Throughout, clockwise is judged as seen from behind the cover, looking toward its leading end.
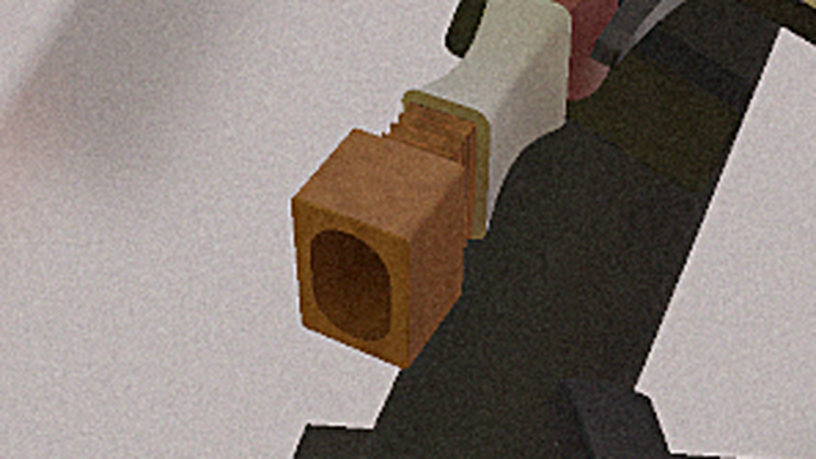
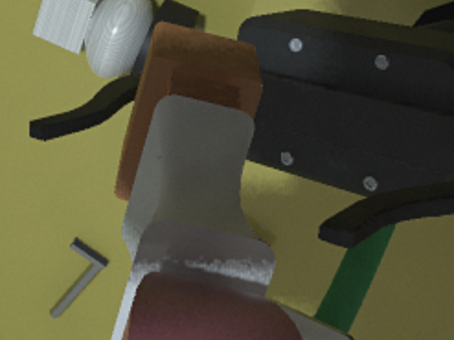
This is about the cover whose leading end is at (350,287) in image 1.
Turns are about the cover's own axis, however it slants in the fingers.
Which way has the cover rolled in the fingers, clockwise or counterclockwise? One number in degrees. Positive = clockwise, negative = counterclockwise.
14

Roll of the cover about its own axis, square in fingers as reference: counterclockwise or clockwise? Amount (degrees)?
14° clockwise

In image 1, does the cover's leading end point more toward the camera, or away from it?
toward

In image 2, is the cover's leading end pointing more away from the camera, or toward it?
away
